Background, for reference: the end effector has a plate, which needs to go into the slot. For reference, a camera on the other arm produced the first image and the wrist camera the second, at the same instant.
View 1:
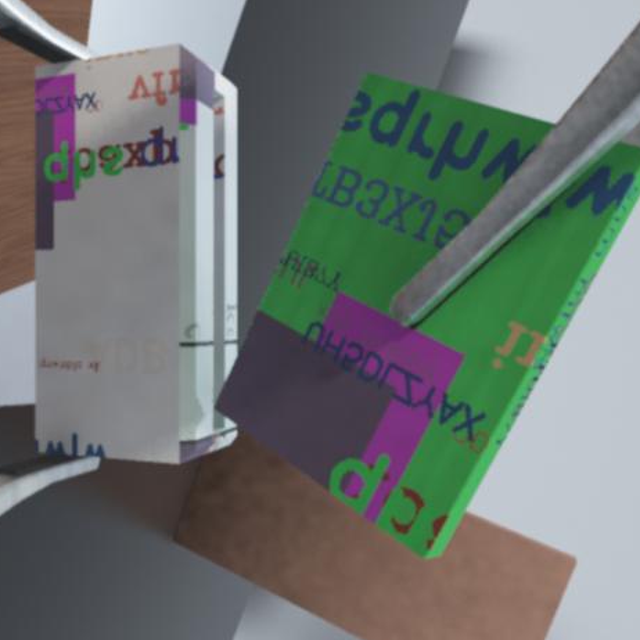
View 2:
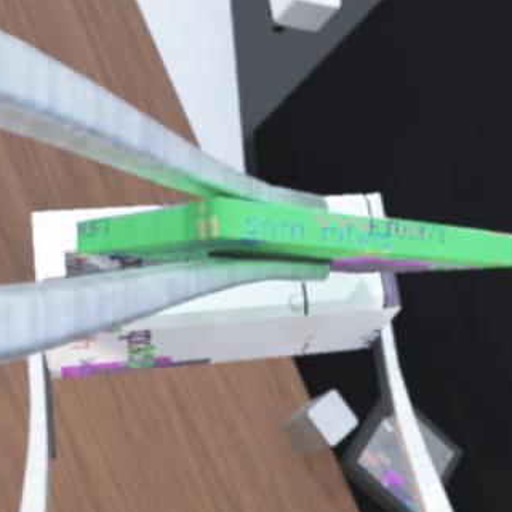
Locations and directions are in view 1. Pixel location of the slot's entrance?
[219, 261]
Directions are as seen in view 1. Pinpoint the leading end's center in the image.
[294, 250]
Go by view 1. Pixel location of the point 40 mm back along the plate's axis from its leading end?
[510, 356]
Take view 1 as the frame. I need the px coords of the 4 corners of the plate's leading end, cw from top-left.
[366, 71], [381, 81], [230, 408], [212, 407]
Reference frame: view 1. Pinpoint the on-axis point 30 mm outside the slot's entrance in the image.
[387, 255]
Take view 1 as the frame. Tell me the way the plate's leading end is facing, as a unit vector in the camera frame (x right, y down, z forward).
[-0.60, -0.42, 0.68]
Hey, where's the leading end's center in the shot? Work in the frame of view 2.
[232, 250]
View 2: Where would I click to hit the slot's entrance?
[225, 253]
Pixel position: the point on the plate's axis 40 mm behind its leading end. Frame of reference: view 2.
[372, 237]
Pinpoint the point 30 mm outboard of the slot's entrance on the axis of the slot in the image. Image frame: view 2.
[241, 188]
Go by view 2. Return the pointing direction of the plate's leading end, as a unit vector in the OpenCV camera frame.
[-0.66, 0.01, 0.75]
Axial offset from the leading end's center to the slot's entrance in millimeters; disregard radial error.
15.5 mm
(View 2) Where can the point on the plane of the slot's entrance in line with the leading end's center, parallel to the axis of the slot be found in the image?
[224, 280]
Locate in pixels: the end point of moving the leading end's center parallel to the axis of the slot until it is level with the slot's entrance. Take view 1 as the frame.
[208, 254]
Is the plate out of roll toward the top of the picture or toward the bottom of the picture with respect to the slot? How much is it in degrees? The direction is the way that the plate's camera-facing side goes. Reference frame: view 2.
Up, 2°
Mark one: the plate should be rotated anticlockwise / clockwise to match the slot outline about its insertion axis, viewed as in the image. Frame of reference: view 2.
anticlockwise
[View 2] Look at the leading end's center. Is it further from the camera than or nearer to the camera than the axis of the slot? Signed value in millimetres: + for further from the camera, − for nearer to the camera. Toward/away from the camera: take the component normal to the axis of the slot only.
-5.7
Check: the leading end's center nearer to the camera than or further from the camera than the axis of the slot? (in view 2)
Nearer
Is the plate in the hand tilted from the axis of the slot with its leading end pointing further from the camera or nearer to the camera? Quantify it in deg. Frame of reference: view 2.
Further, 10°
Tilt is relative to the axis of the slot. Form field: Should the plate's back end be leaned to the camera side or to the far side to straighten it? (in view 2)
The back end should be leaned 10° to the far side.
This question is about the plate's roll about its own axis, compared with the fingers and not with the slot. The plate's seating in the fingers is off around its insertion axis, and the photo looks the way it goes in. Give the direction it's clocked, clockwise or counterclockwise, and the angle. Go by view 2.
clockwise, 2°
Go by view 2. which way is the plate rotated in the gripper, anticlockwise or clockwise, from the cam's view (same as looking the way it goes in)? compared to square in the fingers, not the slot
clockwise
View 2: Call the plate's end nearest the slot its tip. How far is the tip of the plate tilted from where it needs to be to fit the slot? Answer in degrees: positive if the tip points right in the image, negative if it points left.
-31°
